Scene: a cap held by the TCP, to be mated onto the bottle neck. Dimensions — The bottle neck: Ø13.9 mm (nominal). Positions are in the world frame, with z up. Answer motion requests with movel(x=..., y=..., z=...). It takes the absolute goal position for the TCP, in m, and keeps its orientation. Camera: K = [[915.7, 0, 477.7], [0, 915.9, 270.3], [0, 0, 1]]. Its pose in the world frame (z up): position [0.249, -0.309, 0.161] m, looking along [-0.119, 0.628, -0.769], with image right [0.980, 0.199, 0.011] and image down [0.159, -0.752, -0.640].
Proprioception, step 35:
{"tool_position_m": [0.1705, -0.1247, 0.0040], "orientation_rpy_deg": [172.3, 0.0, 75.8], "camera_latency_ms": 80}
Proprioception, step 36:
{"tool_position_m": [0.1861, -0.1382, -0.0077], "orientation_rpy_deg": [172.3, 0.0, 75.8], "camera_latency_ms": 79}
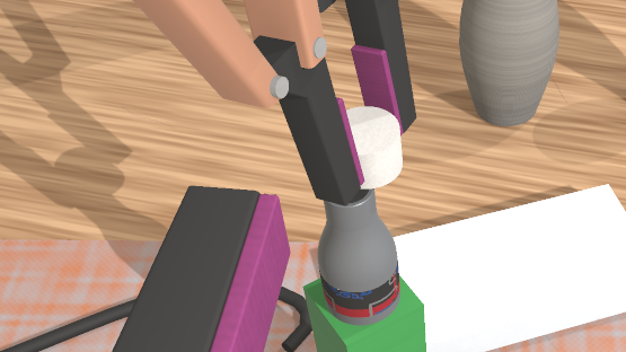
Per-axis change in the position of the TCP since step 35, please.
[0.0156, -0.0135, -0.0117]

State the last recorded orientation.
[172.3, 0.0, 75.8]

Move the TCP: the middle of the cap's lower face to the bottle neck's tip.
movel(x=0.1826, y=-0.1459, z=-0.0096)

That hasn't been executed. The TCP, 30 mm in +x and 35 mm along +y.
movel(x=0.2161, y=-0.1032, z=-0.0077)
